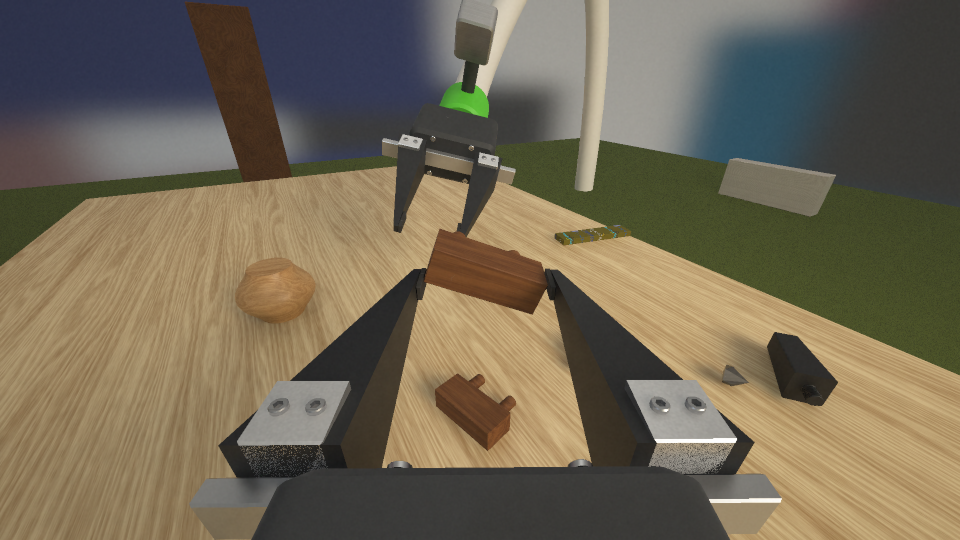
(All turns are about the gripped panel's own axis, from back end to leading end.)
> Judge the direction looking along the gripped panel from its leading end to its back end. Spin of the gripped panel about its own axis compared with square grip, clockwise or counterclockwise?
Counterclockwise
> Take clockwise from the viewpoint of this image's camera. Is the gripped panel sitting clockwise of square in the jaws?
Yes
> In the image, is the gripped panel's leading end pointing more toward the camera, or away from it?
Away
